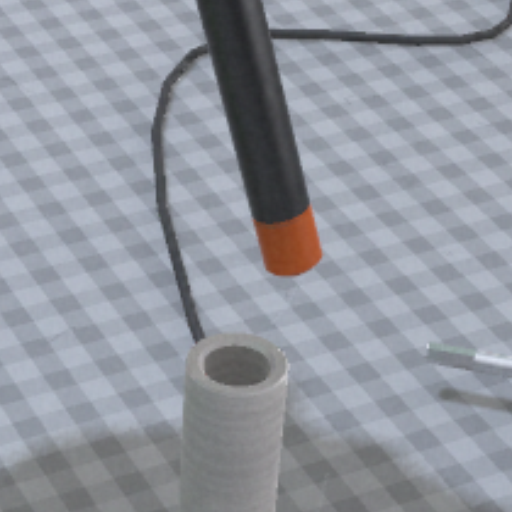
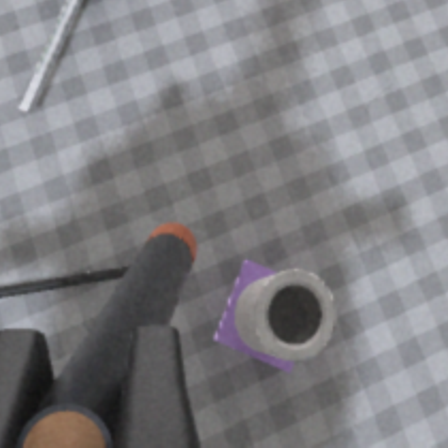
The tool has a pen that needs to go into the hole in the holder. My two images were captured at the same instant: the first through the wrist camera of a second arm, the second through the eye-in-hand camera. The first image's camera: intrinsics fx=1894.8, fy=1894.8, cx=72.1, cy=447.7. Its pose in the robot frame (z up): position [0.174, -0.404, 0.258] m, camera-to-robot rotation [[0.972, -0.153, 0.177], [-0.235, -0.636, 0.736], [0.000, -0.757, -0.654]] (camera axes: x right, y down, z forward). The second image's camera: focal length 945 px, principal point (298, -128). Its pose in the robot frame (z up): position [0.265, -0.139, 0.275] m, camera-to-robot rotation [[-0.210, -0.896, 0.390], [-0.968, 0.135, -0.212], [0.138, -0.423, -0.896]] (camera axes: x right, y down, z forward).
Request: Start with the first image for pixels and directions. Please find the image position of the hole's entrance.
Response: (237, 362)
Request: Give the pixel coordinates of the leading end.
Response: (294, 264)
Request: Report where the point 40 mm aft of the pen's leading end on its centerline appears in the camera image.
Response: (243, 59)
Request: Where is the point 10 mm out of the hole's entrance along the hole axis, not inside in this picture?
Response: (240, 314)
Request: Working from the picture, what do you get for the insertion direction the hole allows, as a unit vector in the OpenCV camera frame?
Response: [0.00, 0.76, 0.65]
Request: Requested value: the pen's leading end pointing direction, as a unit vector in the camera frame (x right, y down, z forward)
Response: [0.27, 0.80, 0.54]
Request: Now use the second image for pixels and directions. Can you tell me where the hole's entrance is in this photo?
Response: (295, 314)
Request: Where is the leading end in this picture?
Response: (172, 248)
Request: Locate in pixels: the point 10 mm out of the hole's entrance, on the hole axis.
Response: (302, 314)
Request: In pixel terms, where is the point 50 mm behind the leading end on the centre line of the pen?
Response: (134, 321)
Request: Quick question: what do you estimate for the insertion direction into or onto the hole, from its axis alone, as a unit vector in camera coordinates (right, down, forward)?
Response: [-0.14, 0.42, 0.90]
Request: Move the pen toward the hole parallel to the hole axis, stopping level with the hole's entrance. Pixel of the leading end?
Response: (172, 248)
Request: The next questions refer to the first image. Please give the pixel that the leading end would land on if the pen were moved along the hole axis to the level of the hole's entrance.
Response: (294, 270)
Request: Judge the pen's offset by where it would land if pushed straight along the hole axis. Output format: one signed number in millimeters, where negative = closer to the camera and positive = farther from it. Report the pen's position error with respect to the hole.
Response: 28
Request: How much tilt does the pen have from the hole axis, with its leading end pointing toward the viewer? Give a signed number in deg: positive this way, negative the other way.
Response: 4.6
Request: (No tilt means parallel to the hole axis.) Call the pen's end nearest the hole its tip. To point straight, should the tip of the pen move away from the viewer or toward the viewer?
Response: away
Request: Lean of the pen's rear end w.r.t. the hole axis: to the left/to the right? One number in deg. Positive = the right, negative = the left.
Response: -16.6
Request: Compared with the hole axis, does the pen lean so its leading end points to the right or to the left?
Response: right
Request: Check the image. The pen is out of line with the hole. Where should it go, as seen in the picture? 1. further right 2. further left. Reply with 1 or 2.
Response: 2
